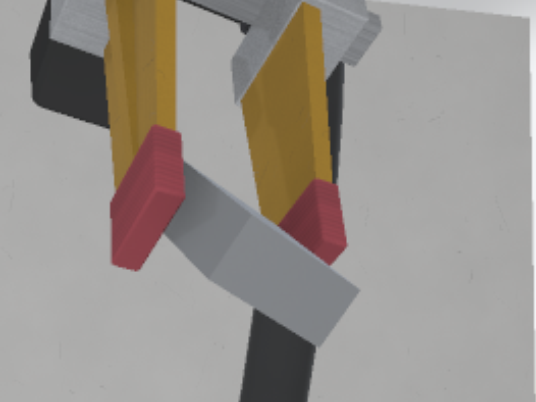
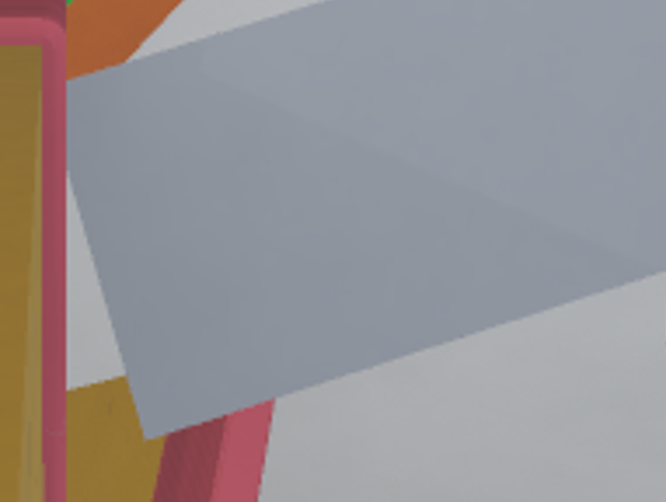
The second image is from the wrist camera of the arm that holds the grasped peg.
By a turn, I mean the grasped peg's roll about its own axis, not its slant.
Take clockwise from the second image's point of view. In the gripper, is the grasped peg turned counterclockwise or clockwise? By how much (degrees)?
counterclockwise, 17°
